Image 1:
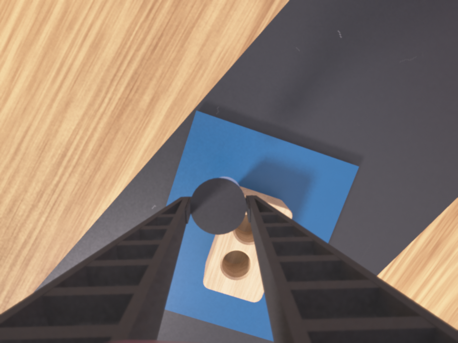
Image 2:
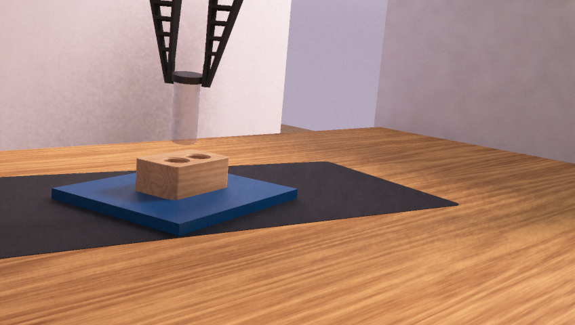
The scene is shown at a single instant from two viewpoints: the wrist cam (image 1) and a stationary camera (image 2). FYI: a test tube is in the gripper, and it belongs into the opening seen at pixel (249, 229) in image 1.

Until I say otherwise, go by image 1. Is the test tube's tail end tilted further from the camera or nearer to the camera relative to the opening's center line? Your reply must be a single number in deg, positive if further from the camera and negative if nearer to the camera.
-6.5
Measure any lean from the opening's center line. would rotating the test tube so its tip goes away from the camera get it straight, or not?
no
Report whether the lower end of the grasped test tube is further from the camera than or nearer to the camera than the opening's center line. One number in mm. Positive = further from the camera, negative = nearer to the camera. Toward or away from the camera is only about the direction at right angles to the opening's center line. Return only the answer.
-32.5
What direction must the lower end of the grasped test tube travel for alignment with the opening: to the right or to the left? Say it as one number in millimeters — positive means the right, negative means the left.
11.5
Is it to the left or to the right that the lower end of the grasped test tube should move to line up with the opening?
right
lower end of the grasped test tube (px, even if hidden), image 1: (224, 192)
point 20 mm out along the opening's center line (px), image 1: (252, 240)
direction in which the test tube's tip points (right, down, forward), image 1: [0.04, -0.03, 1.00]
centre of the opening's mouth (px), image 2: (175, 159)
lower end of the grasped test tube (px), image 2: (183, 141)
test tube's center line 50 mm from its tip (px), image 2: (187, 75)
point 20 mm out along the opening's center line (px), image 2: (177, 135)
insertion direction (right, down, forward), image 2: [-0.08, 0.98, 0.19]
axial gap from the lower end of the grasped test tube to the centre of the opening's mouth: 21.2 mm
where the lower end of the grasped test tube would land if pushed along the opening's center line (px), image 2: (181, 169)
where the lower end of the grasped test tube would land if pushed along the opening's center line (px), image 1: (224, 186)
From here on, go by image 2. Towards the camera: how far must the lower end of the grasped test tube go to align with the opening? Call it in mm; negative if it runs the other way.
-34.2
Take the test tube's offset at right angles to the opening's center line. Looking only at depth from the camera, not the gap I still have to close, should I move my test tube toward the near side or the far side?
Toward the far side.
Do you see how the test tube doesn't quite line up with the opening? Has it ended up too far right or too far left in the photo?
It's ended up too far right.
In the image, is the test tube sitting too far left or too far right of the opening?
Right
